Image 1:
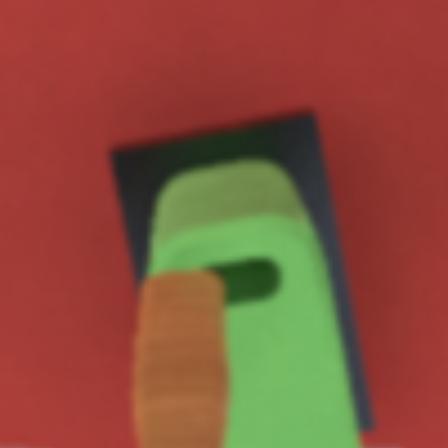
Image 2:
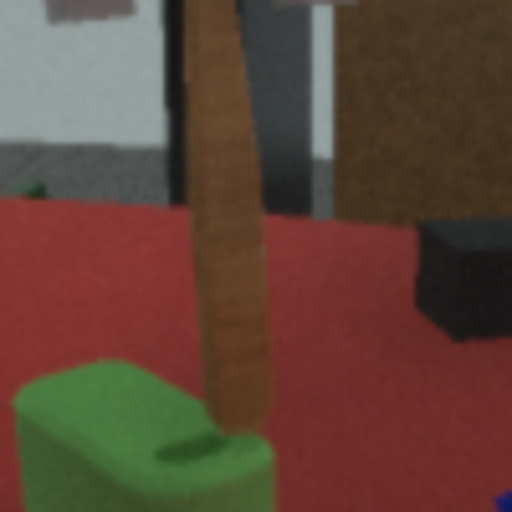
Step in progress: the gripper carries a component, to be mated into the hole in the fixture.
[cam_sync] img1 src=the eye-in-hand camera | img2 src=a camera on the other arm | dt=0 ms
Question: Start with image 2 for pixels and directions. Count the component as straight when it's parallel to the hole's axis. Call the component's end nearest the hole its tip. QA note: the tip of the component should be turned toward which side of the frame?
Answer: Left

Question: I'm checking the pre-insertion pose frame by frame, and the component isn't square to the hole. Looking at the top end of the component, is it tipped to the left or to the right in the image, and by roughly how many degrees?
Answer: To the left, about 3°

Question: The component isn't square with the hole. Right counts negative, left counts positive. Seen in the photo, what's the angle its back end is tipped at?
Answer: 3°

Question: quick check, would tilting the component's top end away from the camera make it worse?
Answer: yes

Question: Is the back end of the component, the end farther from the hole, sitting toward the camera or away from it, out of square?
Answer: Away from it

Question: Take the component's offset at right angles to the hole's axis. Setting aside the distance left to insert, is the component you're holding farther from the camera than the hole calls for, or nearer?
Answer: Farther

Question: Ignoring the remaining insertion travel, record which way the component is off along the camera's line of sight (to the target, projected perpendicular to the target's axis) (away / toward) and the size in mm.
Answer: Away, 2.6 mm

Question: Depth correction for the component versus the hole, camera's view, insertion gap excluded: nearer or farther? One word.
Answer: nearer

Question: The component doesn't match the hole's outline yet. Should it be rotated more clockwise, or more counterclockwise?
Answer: It should be rotated more counterclockwise.

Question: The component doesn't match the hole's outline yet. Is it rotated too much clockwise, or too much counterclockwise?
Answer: It's rotated too much clockwise.

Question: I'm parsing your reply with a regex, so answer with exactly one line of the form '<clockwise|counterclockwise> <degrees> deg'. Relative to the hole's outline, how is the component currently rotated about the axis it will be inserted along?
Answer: clockwise 7 deg

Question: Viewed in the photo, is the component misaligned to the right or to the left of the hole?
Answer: Right

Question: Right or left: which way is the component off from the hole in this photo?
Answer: It's off to the right.
